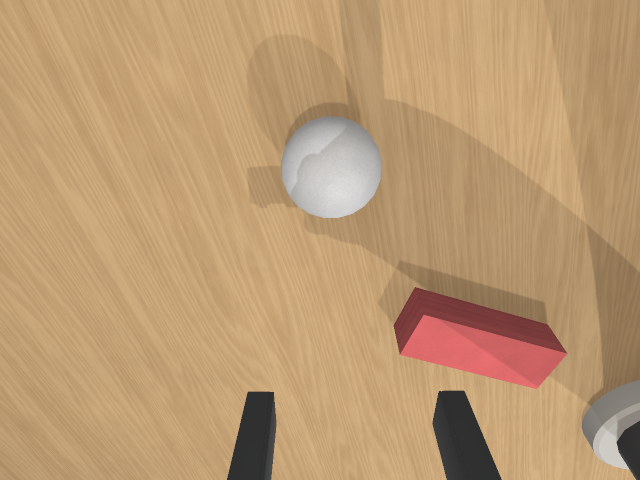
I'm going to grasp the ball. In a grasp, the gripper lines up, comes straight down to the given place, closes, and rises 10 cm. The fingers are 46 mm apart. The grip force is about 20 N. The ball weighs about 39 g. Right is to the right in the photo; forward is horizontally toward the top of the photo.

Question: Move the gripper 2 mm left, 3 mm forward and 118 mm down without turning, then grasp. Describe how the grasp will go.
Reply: It slips out as the fingers close.
